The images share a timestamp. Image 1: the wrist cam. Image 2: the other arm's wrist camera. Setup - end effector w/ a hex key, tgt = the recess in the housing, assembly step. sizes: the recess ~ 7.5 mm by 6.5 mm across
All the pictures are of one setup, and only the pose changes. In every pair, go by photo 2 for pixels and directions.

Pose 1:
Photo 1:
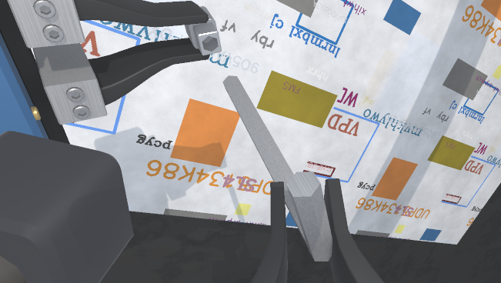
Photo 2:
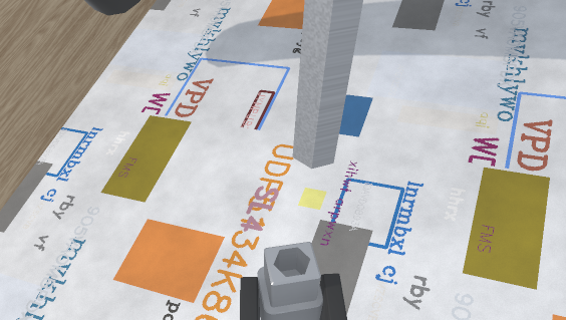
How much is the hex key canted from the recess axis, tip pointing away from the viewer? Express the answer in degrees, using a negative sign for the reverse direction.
+1
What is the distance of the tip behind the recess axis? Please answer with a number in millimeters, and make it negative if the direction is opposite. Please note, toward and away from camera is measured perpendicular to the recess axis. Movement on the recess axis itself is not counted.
+0.5

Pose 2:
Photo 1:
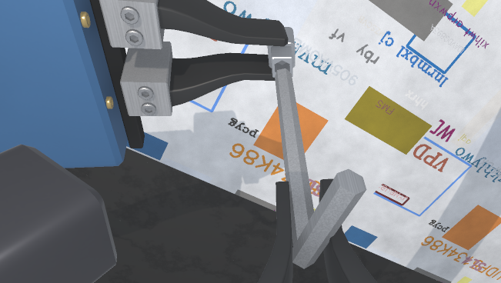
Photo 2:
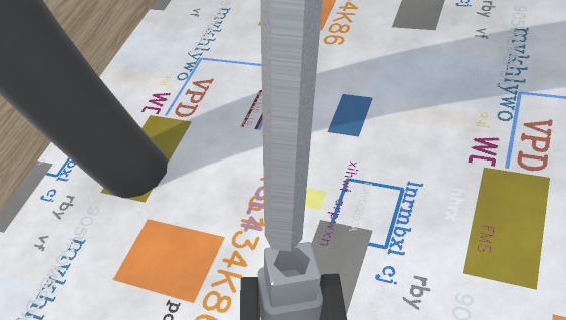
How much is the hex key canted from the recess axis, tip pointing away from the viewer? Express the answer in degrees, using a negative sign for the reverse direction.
-3
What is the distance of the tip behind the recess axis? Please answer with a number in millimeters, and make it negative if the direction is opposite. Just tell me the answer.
-0.4

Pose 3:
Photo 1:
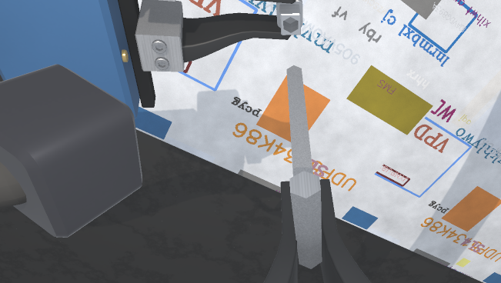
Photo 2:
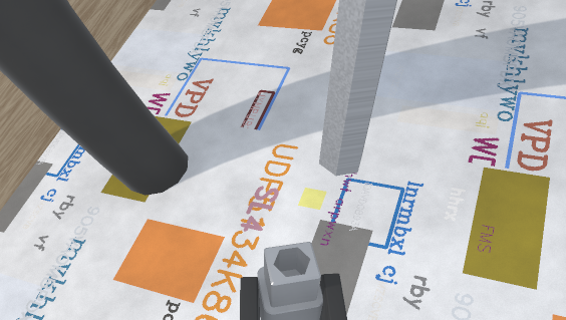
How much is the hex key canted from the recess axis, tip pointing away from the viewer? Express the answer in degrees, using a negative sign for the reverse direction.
0
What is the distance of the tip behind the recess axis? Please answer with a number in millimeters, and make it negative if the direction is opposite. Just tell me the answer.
+2.2

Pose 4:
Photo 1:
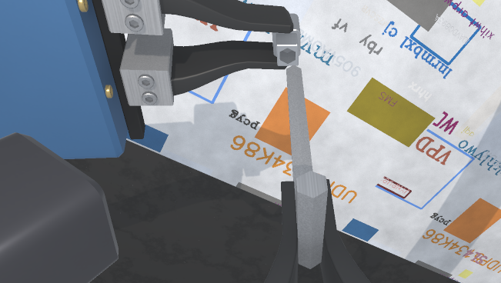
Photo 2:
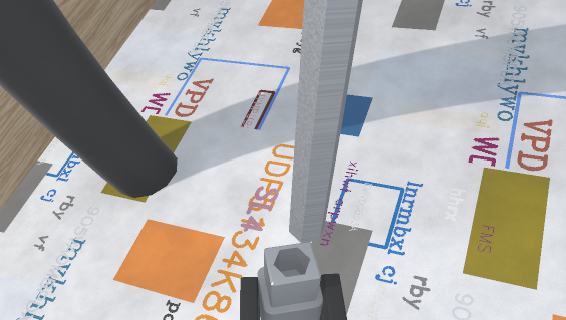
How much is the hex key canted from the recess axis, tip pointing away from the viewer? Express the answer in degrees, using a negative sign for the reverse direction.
0
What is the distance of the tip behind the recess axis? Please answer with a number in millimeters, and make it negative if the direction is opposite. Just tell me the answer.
+2.9

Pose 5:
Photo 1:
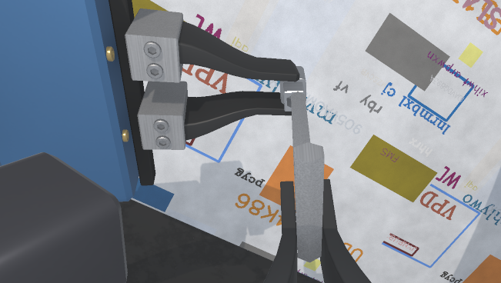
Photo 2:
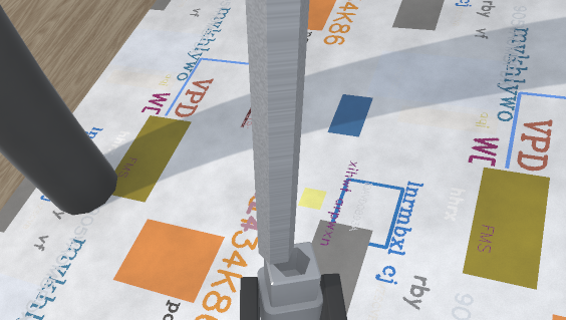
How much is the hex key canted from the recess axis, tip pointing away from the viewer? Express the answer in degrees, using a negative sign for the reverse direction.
+1
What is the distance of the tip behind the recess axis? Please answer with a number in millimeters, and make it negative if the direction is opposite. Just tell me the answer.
+0.8

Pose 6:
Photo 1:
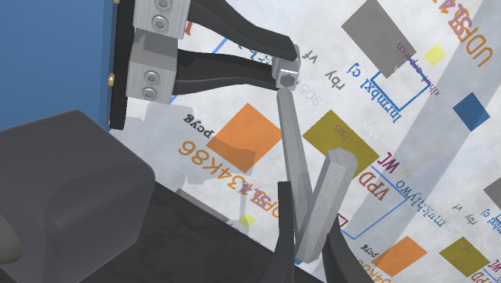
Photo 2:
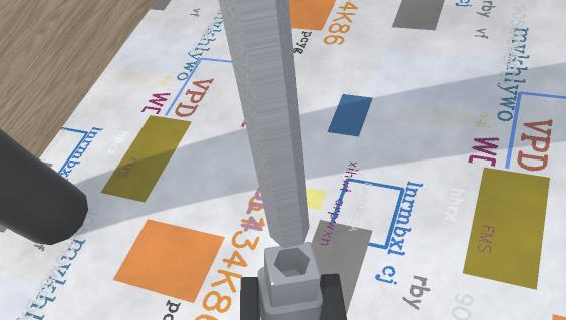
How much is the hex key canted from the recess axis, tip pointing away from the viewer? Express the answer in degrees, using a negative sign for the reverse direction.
+1
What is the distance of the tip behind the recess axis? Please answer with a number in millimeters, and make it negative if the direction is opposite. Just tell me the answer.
-2.8
